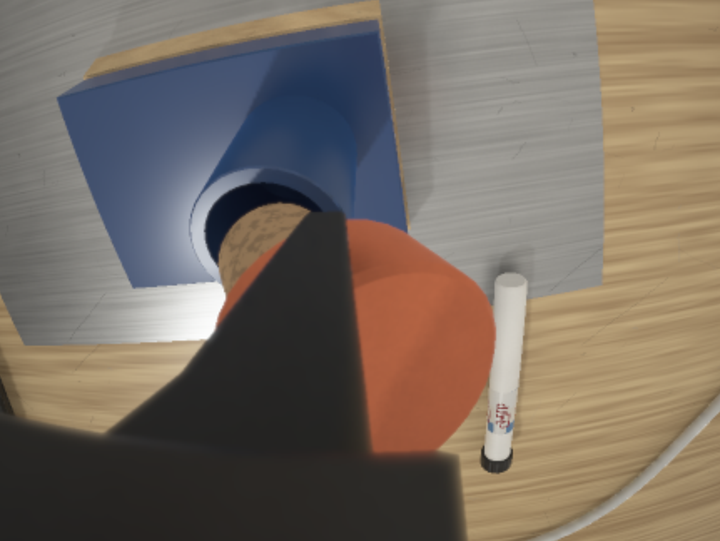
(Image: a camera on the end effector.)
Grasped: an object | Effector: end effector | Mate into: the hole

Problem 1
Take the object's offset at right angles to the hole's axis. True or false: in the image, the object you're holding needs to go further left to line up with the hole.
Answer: True
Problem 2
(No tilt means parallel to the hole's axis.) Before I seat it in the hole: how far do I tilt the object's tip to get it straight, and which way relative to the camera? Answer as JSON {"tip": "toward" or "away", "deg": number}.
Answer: {"tip": "toward", "deg": 17}
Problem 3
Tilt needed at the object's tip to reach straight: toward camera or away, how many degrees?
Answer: Toward, 17°
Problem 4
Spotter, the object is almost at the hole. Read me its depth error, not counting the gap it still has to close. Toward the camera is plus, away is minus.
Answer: +1.3 mm
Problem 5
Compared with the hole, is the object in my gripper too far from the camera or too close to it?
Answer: It's too close to the camera.
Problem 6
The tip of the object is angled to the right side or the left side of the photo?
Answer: It is angled to the left side.
